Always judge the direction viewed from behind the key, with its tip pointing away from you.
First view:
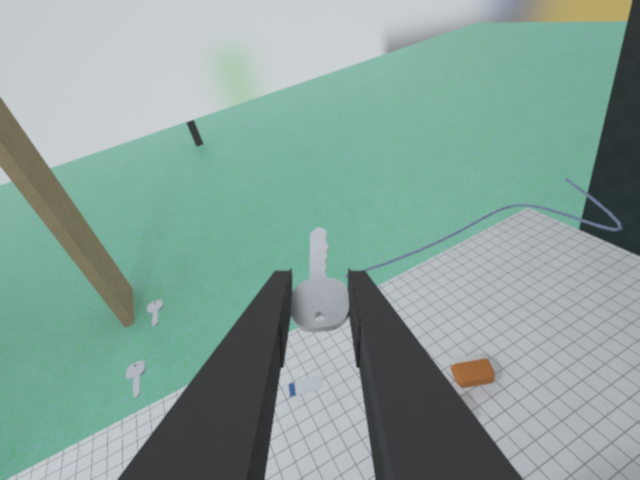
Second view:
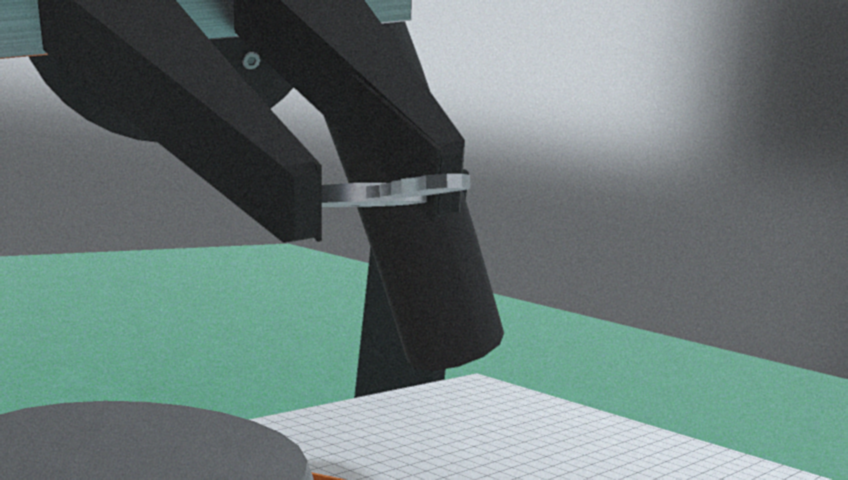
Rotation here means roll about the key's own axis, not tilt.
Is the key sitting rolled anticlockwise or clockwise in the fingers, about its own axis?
Anticlockwise
